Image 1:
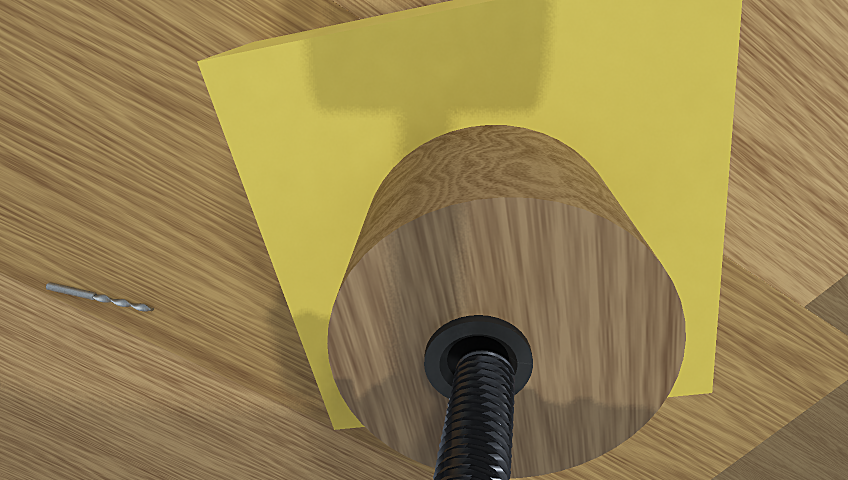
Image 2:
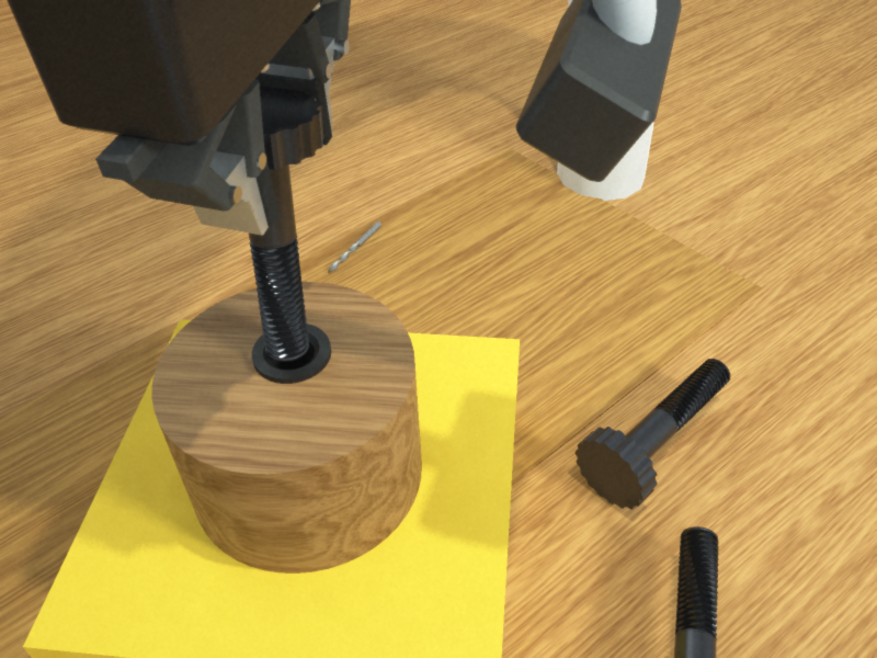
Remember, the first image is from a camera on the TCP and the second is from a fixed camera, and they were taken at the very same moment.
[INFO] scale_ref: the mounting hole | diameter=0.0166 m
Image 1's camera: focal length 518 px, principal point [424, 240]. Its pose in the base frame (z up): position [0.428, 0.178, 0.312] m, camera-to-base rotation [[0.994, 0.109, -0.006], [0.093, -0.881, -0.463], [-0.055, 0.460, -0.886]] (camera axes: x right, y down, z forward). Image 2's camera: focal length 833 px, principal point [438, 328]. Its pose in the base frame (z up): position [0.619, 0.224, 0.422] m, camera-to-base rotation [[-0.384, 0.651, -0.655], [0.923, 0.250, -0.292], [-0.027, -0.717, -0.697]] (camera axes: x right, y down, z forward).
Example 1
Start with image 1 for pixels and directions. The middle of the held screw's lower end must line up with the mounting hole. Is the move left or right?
Left
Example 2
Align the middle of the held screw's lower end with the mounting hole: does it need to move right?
No
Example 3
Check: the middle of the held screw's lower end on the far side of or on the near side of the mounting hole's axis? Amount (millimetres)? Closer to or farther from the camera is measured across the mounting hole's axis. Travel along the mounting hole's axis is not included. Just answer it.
Far side, 0.5 mm
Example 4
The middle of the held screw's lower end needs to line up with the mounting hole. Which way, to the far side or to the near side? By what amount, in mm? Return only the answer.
Near side, 0.5 mm
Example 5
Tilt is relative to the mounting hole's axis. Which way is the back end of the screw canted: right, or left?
It's canted left.
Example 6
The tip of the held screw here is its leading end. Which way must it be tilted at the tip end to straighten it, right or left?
left
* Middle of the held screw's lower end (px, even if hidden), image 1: [485, 372]
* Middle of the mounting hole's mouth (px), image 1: [478, 365]
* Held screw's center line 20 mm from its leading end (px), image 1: [477, 432]
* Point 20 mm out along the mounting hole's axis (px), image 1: [481, 424]
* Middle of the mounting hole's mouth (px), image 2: [291, 349]
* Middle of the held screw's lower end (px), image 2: [287, 348]
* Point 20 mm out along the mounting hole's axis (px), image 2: [282, 309]
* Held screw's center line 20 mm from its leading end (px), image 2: [281, 303]
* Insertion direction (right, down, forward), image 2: [0.03, 0.72, 0.70]
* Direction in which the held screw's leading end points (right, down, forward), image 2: [-0.01, 0.80, 0.60]
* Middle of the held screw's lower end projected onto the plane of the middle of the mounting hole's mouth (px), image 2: [288, 352]
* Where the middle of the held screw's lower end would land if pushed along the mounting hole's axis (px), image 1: [484, 366]
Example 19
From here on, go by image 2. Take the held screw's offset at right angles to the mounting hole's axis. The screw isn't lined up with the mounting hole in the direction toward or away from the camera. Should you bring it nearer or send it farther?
Farther
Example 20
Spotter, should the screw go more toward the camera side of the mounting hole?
No
